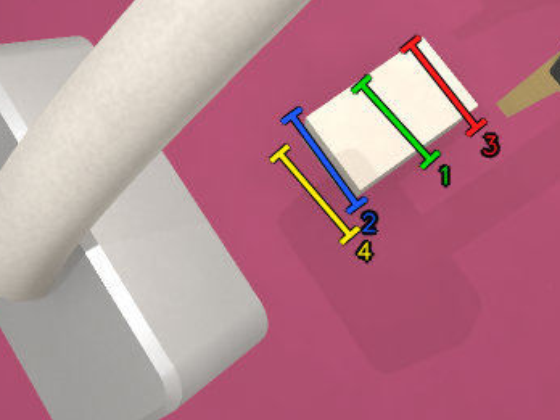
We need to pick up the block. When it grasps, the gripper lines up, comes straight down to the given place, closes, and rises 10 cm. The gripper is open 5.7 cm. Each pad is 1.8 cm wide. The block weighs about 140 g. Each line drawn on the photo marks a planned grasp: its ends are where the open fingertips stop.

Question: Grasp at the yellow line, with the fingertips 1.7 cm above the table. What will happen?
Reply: The fingers miss it, and close on air.
